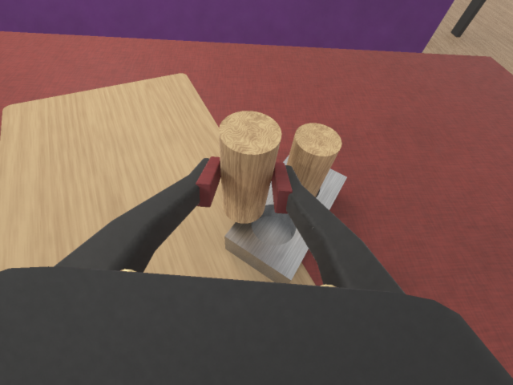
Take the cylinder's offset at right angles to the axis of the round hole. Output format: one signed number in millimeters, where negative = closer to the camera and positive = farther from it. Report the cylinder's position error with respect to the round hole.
7
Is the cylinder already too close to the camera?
No
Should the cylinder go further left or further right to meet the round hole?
right
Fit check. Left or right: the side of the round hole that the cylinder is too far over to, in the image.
Left
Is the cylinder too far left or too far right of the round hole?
left
